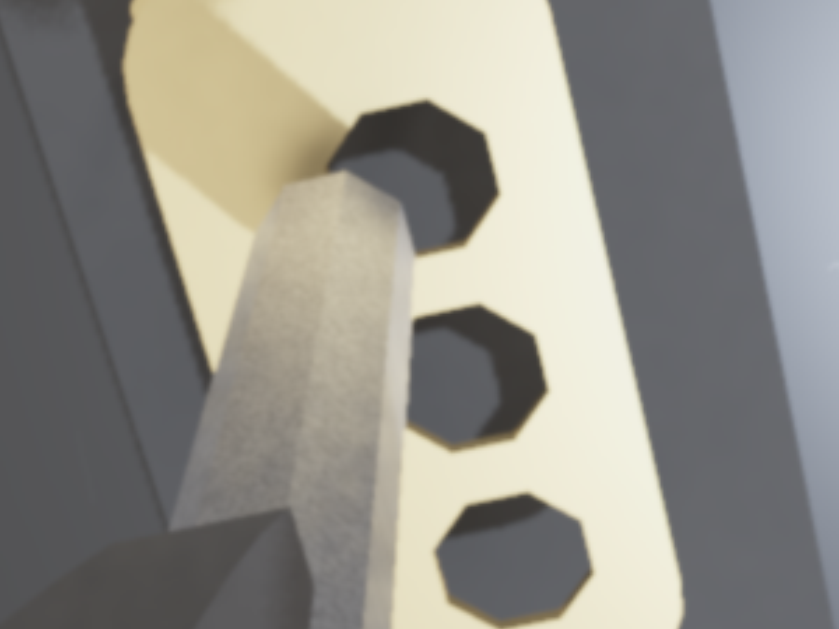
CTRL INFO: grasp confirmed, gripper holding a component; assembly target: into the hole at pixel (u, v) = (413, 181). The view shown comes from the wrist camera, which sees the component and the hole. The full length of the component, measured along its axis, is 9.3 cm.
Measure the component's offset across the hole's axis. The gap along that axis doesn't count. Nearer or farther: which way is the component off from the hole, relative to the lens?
Farther
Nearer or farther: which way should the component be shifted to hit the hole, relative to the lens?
Nearer
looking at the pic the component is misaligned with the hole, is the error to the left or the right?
to the left
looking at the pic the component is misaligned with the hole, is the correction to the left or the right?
to the right
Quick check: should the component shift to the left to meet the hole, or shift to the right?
It should shift to the right.
